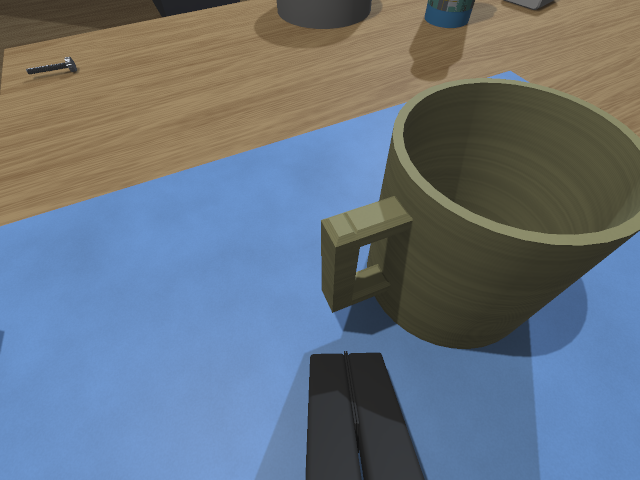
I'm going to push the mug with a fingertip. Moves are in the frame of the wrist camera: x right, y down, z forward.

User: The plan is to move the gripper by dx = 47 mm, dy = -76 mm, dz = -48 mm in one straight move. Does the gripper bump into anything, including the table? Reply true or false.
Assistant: true
